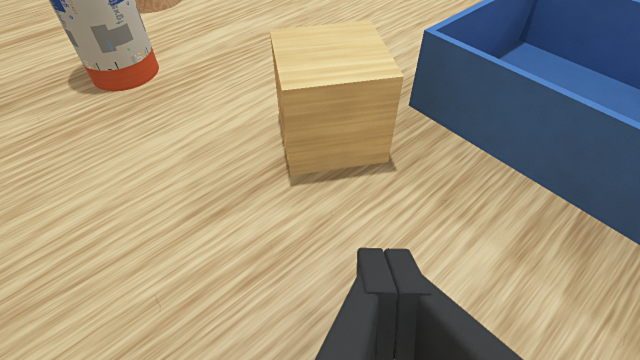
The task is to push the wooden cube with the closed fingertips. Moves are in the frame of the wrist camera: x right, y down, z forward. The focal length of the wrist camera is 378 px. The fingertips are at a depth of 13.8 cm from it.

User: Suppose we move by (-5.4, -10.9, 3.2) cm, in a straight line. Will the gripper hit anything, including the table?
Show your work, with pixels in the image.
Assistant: Path of the gripper's tip: (382, 278) to (250, 16)
Height above the table: 1.3 cm to 6.3 cm
After 6.9 cm, a finger hits the wooden cube at (283, 93).
Answer: Yes
